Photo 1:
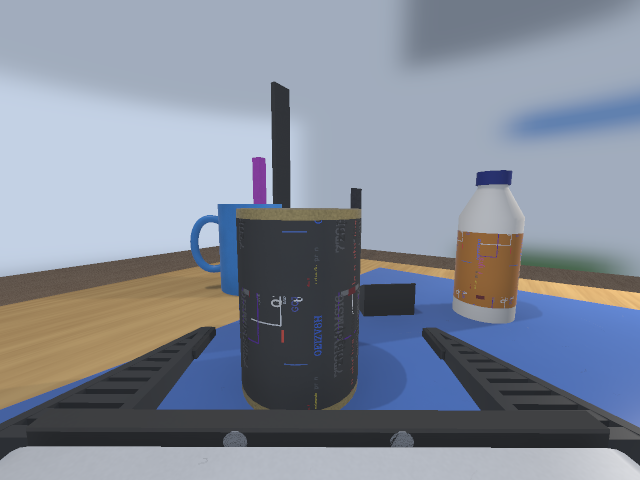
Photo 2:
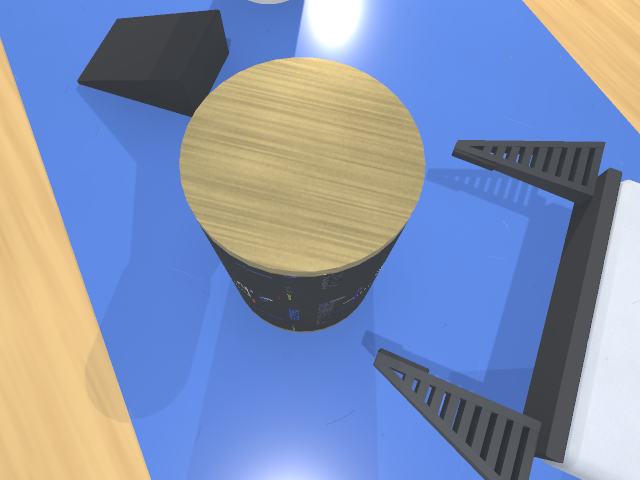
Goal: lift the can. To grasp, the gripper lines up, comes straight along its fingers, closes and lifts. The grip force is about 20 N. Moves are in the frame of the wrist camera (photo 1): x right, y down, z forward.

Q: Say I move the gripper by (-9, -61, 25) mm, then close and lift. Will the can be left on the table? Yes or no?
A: Yes

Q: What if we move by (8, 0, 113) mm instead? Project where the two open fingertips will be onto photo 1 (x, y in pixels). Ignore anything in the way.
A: (275, 287) and (382, 287)

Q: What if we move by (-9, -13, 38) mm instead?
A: (225, 287) and (382, 288)

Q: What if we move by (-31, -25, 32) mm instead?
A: (183, 268) and (346, 269)

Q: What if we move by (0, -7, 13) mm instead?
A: (225, 308) and (412, 309)
